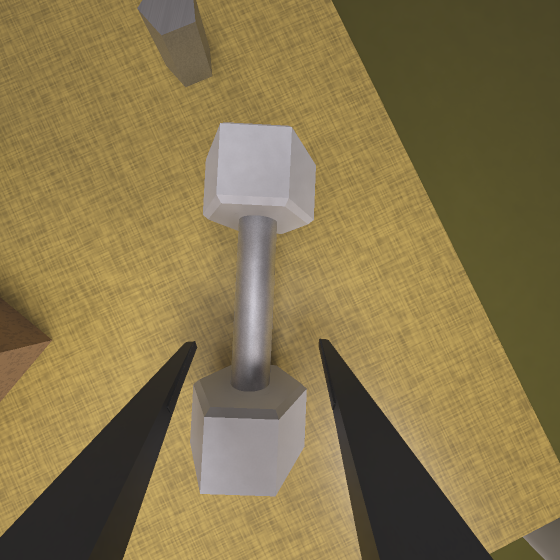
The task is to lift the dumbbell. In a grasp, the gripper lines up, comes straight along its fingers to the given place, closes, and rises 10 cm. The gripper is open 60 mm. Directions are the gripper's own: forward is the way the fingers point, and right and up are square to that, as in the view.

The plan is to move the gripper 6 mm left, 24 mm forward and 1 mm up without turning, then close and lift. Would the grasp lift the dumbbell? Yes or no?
No
